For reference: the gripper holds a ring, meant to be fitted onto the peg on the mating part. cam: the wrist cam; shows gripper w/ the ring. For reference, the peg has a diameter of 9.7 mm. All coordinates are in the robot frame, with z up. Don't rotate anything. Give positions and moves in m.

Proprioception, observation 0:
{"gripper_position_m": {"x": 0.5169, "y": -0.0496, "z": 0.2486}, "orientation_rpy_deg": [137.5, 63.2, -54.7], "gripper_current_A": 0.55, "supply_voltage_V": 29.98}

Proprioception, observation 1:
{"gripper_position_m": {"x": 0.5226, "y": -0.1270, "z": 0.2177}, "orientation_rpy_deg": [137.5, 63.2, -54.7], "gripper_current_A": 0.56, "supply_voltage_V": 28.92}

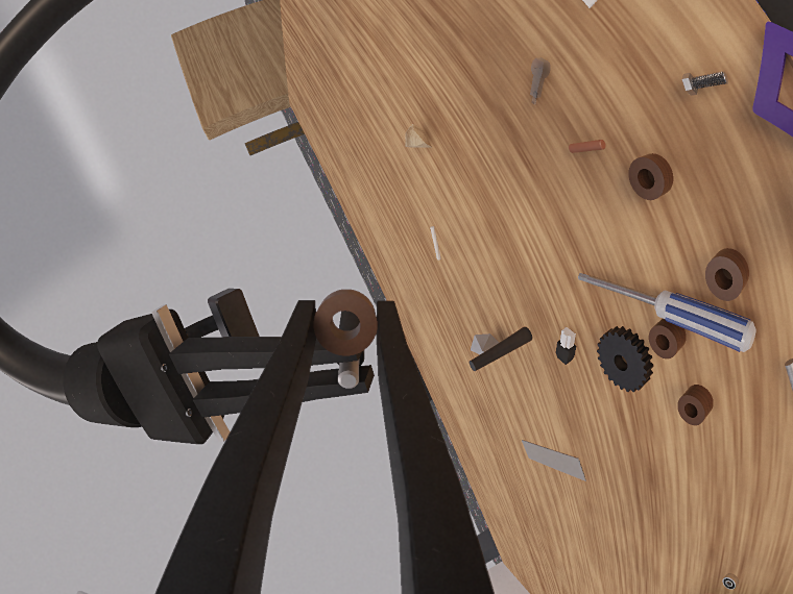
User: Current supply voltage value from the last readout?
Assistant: 28.92 V

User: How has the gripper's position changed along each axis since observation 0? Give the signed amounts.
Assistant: {"x": 0.0057, "y": -0.0774, "z": -0.0309}
